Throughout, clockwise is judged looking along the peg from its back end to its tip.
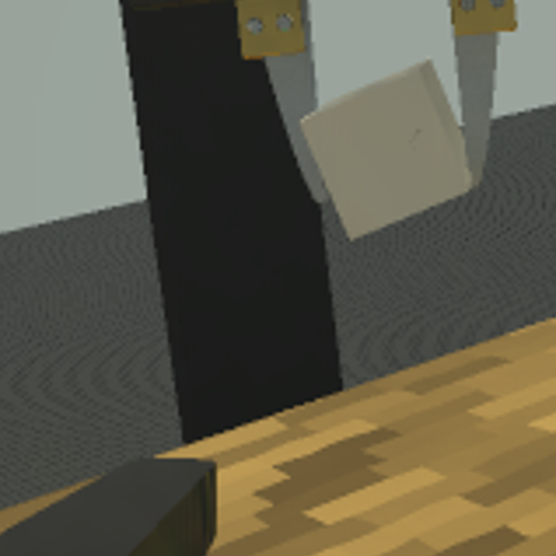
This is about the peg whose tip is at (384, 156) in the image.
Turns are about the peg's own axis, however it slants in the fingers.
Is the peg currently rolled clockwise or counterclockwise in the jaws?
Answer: Clockwise
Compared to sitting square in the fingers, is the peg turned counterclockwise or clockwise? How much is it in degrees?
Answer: Clockwise, 17°
